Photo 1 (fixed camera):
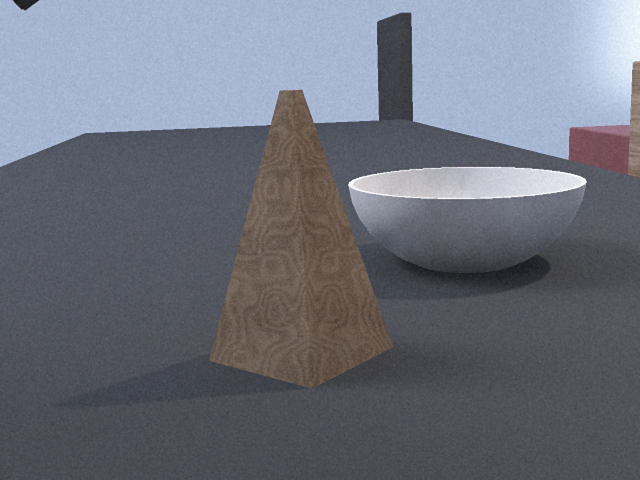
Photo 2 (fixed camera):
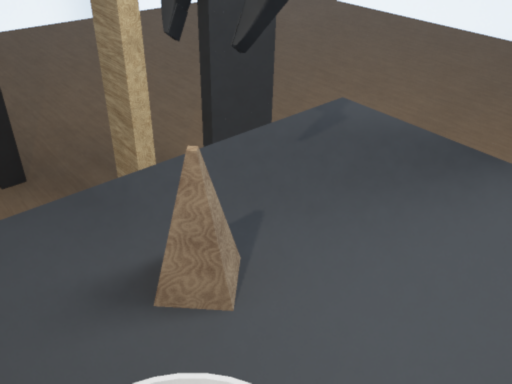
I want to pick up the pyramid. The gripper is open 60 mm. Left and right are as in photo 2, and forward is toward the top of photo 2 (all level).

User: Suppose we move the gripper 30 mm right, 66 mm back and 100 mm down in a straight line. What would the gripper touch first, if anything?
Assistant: Nothing
